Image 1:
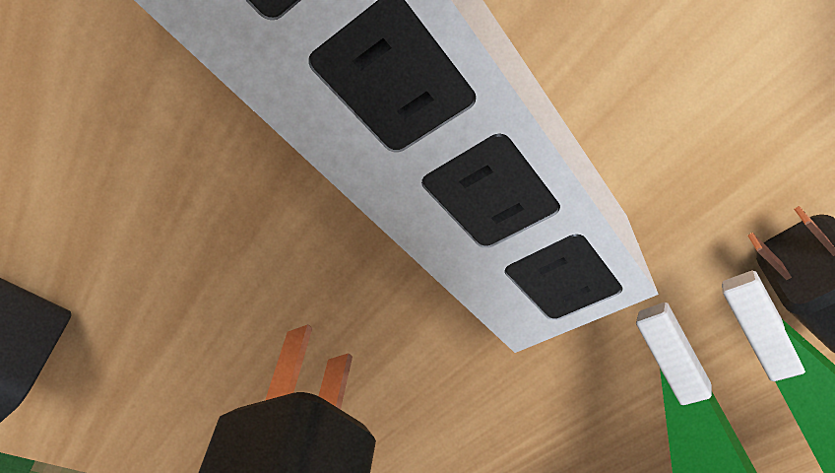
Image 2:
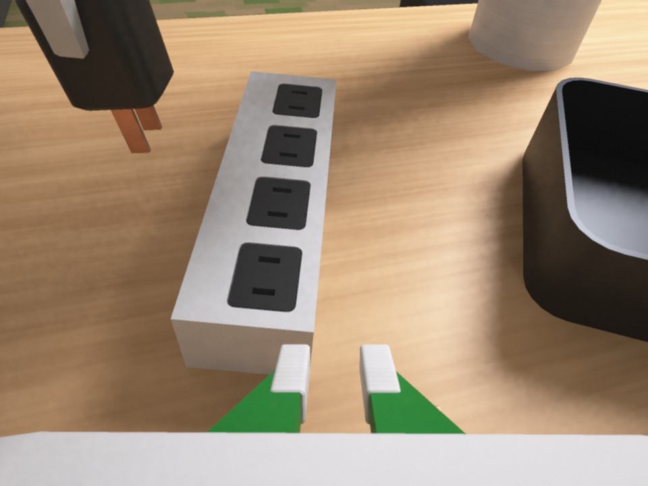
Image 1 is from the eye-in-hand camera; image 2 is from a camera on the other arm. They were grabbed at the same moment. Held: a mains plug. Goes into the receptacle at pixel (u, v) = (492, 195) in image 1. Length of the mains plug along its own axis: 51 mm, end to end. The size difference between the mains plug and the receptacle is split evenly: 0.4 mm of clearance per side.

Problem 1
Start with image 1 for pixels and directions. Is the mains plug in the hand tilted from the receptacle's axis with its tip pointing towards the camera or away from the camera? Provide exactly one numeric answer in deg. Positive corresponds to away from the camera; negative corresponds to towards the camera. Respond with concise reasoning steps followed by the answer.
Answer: Tip at [320, 342]
20 mm back along its center line: [296, 431]
If it were straight, that would be at [308, 427]
The difference has a component of 5.0 px away from the camera
At about 2.62 px/mm, that's 5.0 / 2.62 = 1.9 mm
Its tail end leans asin(1.9 / 20) = 5° that way, so its tip points towards the camera
Answer: -5

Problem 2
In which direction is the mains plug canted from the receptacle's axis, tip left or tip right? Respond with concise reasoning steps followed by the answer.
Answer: Tip at [320, 342]
20 mm back along its center line: [296, 431]
If it were straight, that would be at [308, 427]
The difference has a component of 13.0 px left
At about 5.16 px/mm, that's 13.0 / 5.16 = 2.5 mm
Its tail end leans asin(2.5 / 20) = 7° that way, so its tip points right
Answer: right

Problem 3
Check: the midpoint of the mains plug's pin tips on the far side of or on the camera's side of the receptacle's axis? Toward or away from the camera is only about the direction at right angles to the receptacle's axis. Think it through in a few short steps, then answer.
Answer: Image 1: tip at [320, 342], receptacle at [492, 195]
Image 2: tip at [147, 140], receptacle at [279, 201]
Let g be the gap along the axis, d the offset away from image 1's camera, and s the offset to the right in image 1
s ≈ -36.4 mm
In image 1 it looks 25.9 mm out along the axis: 0.64 g + 0.75 d + 0.18 s = 25.9
In image 2 it looks 20.2 mm out along the axis: 0.72 g - 0.48 d - 0.5 s = 20.2
Solving: g = 20.2 mm, d = 26.1 mm
Answer: far side

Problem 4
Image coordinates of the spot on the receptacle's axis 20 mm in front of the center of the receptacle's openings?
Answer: [502, 262]

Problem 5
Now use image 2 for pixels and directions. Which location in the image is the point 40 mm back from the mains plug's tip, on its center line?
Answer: [94, 19]

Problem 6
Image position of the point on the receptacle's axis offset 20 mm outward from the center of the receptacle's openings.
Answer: [279, 158]

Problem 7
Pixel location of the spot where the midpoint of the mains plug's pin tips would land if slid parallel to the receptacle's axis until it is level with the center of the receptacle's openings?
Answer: [159, 185]

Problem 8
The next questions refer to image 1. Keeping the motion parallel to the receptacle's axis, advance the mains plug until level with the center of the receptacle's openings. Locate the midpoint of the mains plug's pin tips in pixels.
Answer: [331, 274]

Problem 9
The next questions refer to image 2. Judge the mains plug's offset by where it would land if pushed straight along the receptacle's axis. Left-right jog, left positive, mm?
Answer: -42.0 mm

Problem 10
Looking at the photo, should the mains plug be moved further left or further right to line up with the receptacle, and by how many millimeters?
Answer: Further right, 42.0 mm
